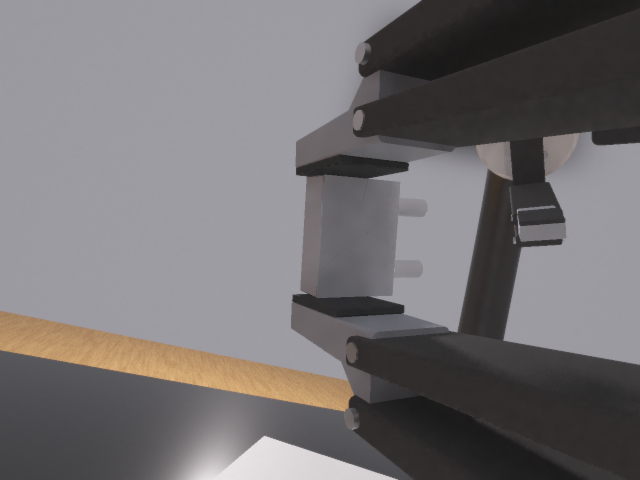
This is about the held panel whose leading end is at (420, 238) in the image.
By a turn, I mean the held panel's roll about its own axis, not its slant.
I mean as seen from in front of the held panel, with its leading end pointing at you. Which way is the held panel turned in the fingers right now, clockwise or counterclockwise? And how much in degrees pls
counterclockwise, 4°
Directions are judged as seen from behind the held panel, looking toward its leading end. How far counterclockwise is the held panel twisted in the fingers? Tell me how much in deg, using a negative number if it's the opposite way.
-4
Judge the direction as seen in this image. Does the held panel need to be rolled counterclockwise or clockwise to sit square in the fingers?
counterclockwise
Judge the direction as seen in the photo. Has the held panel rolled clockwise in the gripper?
yes
